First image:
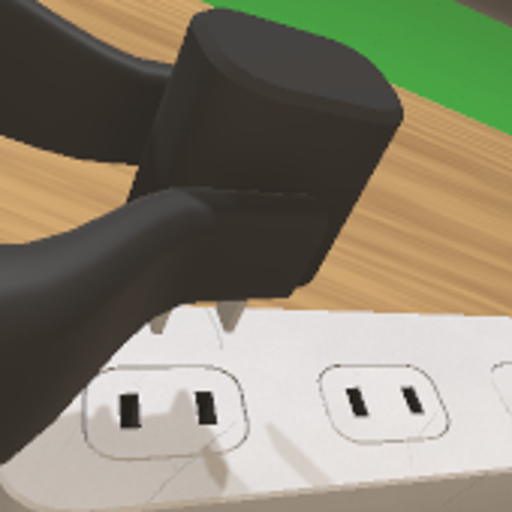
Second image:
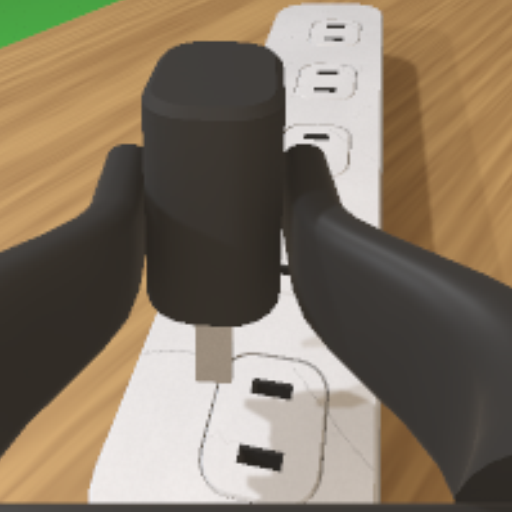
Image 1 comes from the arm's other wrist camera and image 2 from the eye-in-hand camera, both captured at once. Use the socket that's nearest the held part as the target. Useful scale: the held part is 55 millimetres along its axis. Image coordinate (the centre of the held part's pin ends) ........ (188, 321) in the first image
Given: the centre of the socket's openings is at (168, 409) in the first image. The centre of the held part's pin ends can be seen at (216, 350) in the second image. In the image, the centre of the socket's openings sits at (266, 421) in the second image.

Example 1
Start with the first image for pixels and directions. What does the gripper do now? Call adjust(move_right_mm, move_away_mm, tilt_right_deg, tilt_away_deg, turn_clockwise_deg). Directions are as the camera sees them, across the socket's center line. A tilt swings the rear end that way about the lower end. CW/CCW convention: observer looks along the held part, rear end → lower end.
adjust(0.0, -8.8, -8, 2, 10)
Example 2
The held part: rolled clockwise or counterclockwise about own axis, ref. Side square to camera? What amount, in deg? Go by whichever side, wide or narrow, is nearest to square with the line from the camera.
Counterclockwise, 31°
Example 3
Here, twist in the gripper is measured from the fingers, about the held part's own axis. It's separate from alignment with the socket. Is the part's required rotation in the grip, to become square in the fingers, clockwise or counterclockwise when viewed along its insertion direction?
Counterclockwise
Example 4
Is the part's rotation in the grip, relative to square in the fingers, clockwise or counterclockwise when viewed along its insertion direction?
Clockwise
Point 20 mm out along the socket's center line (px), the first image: (187, 327)
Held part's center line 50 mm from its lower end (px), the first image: (295, 89)
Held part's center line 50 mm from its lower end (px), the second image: (217, 98)
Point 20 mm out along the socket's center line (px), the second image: (257, 341)
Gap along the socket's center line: 13.5 mm
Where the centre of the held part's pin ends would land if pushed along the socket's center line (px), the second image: (224, 402)
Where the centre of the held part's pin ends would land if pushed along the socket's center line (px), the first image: (176, 374)
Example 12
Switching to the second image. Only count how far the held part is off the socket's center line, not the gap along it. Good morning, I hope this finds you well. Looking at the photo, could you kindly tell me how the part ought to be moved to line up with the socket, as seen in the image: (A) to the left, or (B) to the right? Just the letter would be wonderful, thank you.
B
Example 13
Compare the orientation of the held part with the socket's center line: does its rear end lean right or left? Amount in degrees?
Right, 6°
